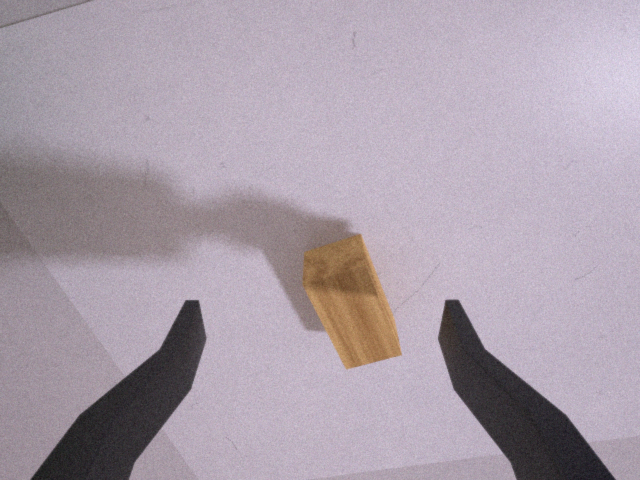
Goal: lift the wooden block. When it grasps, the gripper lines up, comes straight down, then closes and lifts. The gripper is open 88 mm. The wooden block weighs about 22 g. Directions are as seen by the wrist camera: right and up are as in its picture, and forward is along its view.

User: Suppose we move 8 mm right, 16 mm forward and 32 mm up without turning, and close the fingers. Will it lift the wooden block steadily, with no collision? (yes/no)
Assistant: no

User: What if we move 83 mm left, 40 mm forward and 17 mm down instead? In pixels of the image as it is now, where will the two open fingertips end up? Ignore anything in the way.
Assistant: [46, 341] and [237, 341]
